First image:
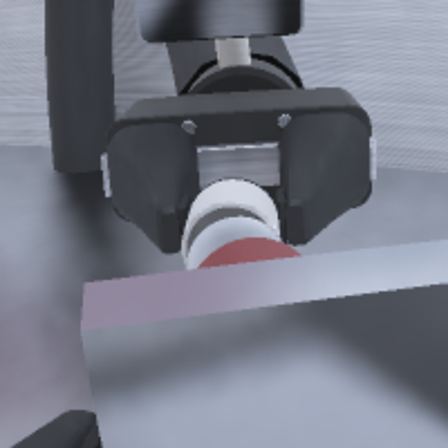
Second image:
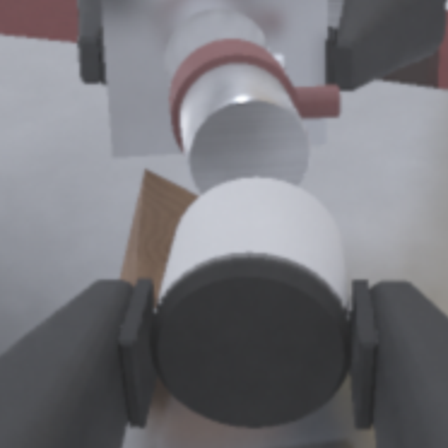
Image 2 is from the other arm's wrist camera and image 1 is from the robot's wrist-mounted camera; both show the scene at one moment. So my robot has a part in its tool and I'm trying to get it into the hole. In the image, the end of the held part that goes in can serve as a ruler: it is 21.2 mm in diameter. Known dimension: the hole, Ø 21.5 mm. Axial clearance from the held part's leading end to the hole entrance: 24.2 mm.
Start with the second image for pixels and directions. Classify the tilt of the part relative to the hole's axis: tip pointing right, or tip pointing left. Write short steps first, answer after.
Tip at (249, 157)
50 mm back along its center line: (222, 75)
If it were straight, that would be at (260, 72)
The difference has a component of 37.5 px left
At about 4.5 px/mm, that's 37.5 / 4.5 = 8.3 mm
Its tail end leans asin(8.3 / 50) = 10° that way, so its tip points right
=> Right
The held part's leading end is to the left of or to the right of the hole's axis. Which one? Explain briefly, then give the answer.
Tip at (249, 157), hole at (258, 254)
Gap along the axis ≈ 24.2 mm
Pushed straight in, it lands at (241, 222)
Its miss has a component of 19.4 px left
Scale that way ≈ 7.08 px/mm
Offset = 19.4 / 7.08 = 2.7 mm
=> Left
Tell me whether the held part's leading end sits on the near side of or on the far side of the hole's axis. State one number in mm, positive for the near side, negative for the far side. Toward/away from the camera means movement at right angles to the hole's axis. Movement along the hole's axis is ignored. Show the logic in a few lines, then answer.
The second image: tip at (249, 157), hole at (258, 254)
The first image: tip at (236, 264), hole at (230, 249)
Let g be the gap along the axis, d the offset away from the second image's camera, and s the offset to the right in the second image
s ≈ -2.7 mm
In the second image it looks 15.8 mm out along the axis: 0.48 g - 0.88 d - 0.02 s = 15.8
In the first image it looks 2.9 mm out along the axis: 0.32 g + 0.91 d + 0.25 s = 2.9
Solving: g = 24.3 mm, d = -4.6 mm
=> 4.6
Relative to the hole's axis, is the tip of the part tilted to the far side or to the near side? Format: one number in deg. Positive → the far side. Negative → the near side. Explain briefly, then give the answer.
Tip at (249, 157)
50 mm back along its center line: (222, 75)
If it were straight, that would be at (260, 72)
The difference has a component of 5.1 px to the far side
At about 4.31 px/mm, that's 5.1 / 4.31 = 1.2 mm
Its tail end leans asin(1.2 / 50) = 1° that way, so its tip points to the near side
=> -1
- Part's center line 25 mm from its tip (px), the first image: (256, 310)
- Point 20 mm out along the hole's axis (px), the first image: (228, 279)
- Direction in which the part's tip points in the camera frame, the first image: [-0.28, -0.37, 0.89]
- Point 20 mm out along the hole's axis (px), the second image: (262, 195)
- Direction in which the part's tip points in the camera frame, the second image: [0.17, 0.37, -0.91]
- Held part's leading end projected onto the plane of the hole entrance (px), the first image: (238, 229)
